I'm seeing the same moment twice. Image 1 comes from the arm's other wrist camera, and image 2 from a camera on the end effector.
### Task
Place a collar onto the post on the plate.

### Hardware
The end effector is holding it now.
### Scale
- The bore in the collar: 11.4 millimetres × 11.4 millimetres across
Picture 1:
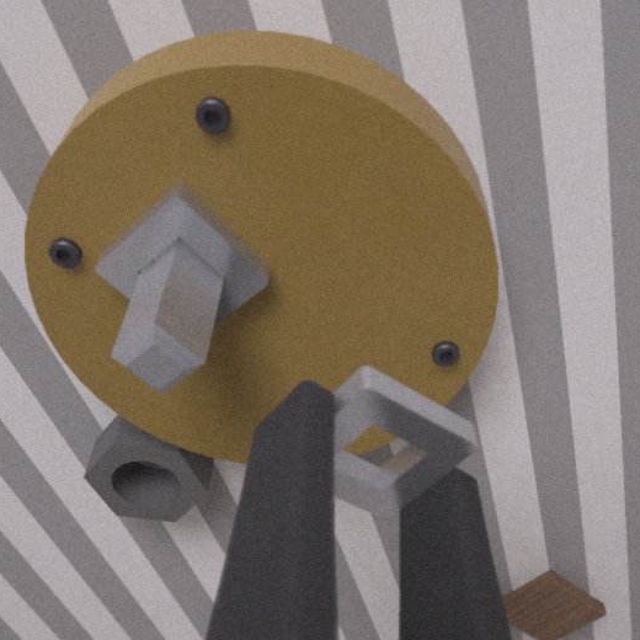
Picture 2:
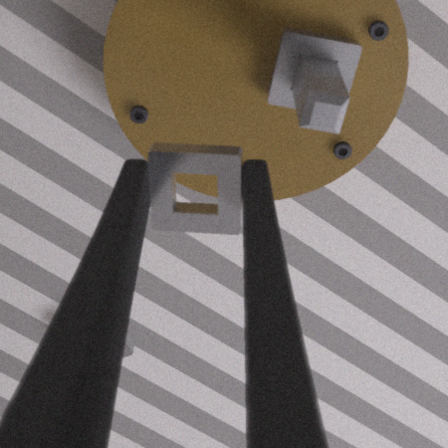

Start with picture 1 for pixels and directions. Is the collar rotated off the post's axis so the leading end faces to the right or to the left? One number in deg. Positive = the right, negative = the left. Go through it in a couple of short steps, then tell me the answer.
Leading end at (375, 435)
10 mm back along its center line: (379, 484)
If it were straight, that would be at (375, 480)
The difference has a component of 4.9 px to the right
At about 6.5 px/mm, that's 4.9 / 6.5 = 0.8 mm
Its rear end leans asin(0.8 / 10) = 5° that way, so its leading end points to the left
Answer: -5
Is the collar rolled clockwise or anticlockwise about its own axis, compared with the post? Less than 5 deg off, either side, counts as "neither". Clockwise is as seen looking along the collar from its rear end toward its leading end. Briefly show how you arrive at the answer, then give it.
Across its leading end, its midline runs from (317, 406) to (427, 462)
Matched to the post, that would run from (327, 399) to (418, 468)
So it's rolled about 11° anticlockwise
Answer: Anticlockwise
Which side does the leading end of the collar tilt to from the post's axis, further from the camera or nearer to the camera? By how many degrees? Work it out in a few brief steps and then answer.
If it were straight, the collar would be seen about 44° from end-on
It's seen about 48° from end-on
Its rear end leans 48 - 44 = 4° further from the camera, so its leading end points nearer to the camera
Answer: 4 deg nearer
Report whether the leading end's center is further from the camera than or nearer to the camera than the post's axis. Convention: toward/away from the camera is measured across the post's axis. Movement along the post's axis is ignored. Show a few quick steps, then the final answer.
Picture 1: leading end at (375, 435), post at (155, 367)
Picture 2: leading end at (197, 183), post at (325, 115)
Let g be the gap along the axis, d the offset away from picture 1's camera, and s the offset to the right in picture 1
s ≈ 36.0 mm
In picture 1 it looks 0.6 mm out along the axis: 0.66 g + 0.74 d - 0.15 s = 0.6
In picture 2 it looks 8.3 mm out along the axis: 0.45 g - 0.87 d + 0.18 s = 8.3
Solving: g = 7.2 mm, d = 1.7 mm
Answer: Further
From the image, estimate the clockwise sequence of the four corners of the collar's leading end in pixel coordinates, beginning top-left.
(275, 447), (364, 362), (475, 423), (384, 496)
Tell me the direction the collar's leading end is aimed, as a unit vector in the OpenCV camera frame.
[-0.07, -0.74, 0.66]
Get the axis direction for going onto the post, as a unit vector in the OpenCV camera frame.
[0.00, -0.70, 0.72]
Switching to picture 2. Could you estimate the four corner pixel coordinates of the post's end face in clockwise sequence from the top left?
(315, 101), (341, 106), (334, 129), (309, 124)
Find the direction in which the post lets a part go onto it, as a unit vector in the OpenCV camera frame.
[0.02, -0.41, 0.91]
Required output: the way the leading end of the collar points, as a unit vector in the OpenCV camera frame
[0.12, -0.40, 0.91]
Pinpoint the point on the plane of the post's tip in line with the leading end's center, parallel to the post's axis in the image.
(199, 169)
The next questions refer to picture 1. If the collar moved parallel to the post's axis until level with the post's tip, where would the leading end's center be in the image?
(374, 405)
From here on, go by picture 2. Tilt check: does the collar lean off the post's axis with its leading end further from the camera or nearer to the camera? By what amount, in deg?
1 deg further
